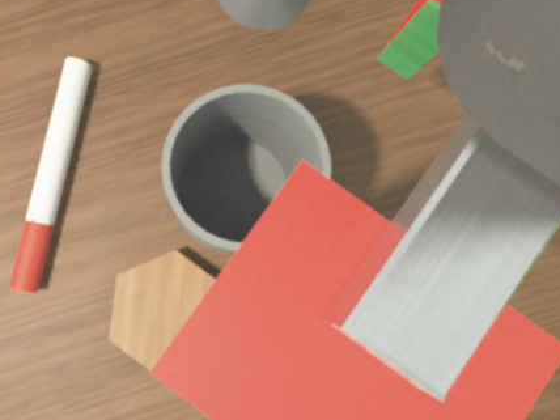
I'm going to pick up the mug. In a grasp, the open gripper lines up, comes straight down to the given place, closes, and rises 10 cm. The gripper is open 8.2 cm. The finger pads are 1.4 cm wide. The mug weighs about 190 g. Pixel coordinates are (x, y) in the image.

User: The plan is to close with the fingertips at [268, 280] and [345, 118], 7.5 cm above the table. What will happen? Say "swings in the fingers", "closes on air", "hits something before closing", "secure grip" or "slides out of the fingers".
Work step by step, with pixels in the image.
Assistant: Way in: clear.
The fingers overlap it by 0.9 cm from their tips.
They meet a corner or a slope.
That's too steep for friction to hold.
Answer: slides out of the fingers
